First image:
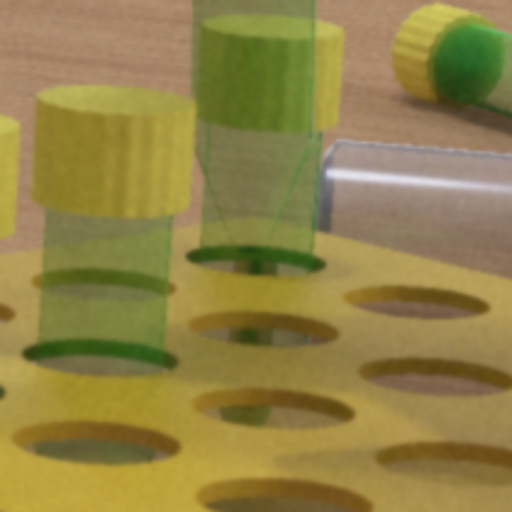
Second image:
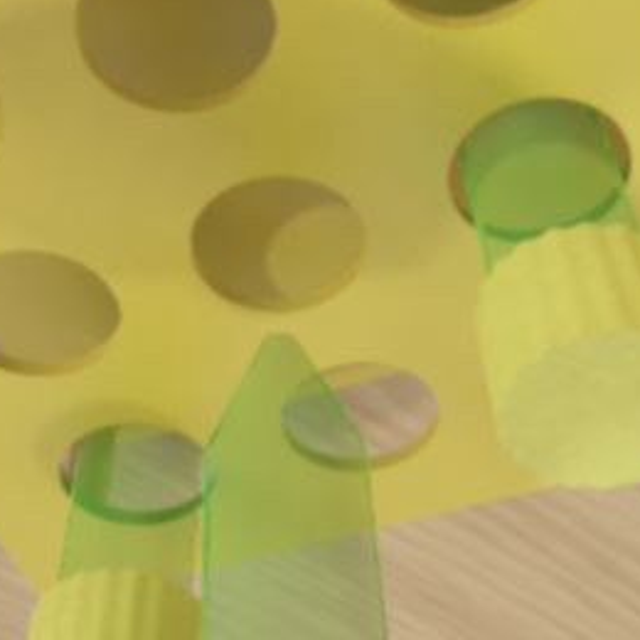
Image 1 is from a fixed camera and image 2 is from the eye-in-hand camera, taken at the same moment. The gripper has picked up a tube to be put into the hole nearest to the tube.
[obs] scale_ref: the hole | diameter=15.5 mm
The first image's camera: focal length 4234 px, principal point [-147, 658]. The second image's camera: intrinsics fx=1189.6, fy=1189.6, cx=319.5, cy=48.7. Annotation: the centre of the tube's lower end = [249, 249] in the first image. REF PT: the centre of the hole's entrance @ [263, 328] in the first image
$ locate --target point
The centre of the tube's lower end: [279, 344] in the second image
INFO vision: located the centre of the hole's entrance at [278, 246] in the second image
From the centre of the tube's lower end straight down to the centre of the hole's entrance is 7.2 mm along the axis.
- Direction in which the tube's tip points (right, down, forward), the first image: [0.01, 0.96, 0.28]
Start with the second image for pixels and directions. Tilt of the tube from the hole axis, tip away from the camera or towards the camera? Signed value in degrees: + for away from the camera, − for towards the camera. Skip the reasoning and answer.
-2
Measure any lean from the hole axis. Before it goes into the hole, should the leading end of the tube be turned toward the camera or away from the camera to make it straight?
away
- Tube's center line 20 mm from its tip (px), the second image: [291, 565]
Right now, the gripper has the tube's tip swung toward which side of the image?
Left
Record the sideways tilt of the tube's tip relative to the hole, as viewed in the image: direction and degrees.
Left, 2°
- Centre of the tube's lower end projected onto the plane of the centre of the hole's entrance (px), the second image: [278, 284]
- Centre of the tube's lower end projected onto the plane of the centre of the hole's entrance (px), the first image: [244, 319]
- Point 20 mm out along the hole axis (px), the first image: [278, 133]
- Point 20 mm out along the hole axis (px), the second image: [279, 432]
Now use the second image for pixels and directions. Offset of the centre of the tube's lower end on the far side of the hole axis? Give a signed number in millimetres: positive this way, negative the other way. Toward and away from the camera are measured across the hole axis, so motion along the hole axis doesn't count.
4.3
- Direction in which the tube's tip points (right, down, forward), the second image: [-0.07, -0.56, 0.82]
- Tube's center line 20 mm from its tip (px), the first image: [253, 52]
